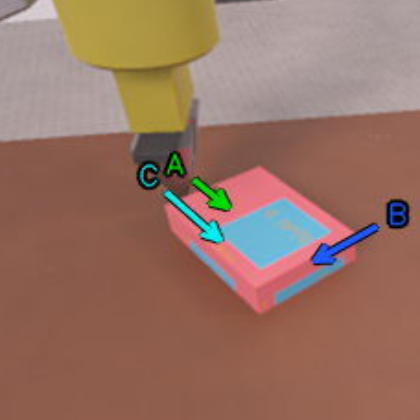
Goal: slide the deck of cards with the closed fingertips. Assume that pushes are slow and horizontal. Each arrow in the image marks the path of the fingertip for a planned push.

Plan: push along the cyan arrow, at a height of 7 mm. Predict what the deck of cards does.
It slides, and turns counterclockwise by about 25° (seen from above).
